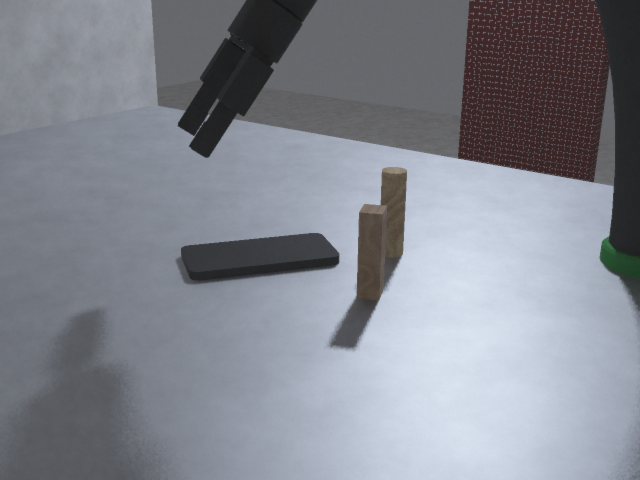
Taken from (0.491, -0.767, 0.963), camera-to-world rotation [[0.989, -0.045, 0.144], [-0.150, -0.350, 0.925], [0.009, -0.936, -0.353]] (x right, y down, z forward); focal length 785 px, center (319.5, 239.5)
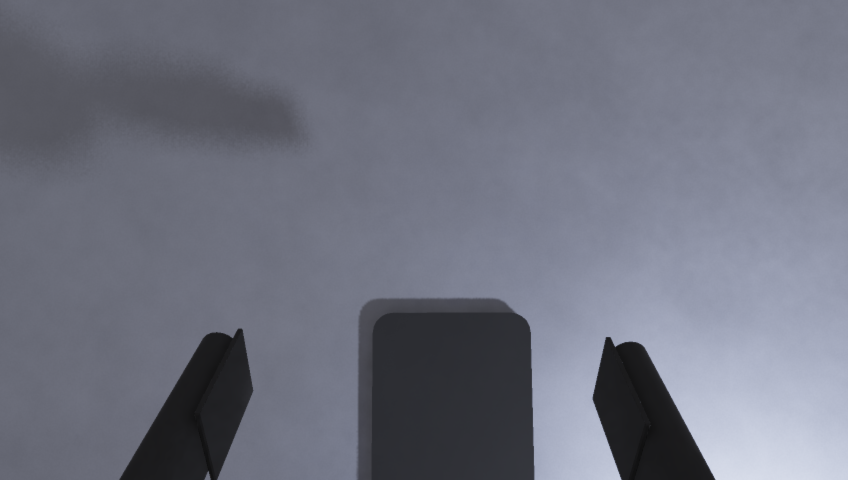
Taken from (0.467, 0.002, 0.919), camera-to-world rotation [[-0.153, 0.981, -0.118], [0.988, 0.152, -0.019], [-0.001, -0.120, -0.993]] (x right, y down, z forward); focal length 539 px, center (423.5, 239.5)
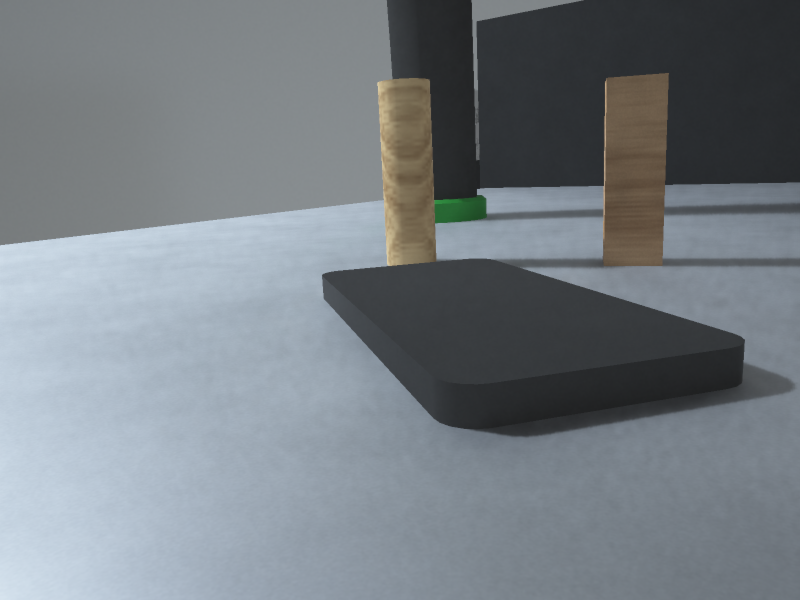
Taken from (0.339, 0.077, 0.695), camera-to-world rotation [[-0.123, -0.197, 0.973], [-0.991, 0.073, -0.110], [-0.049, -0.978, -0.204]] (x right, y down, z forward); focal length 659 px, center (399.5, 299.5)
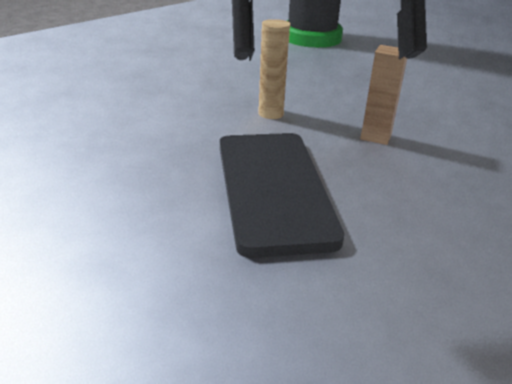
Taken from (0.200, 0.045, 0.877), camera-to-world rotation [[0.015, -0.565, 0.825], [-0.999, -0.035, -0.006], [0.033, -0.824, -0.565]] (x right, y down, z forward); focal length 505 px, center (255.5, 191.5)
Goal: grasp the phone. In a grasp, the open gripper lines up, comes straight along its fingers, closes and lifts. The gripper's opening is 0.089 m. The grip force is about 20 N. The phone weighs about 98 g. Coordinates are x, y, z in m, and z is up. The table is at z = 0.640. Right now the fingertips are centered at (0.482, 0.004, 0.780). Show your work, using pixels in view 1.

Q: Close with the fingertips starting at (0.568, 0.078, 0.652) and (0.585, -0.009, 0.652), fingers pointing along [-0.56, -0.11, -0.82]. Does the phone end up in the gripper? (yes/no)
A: Open fingertips: (272, 232) and (297, 260)
Their height above the table: 0.012 m
Way in: clear.
The fingers overlap it by 0.004 m from their tips.
Width at the pads: 0.077 m
Once gripped, the pads press on it head-on.
Weight: about 98 g
Center of mass: (259, 255)
The pads can hold that.
Answer: yes
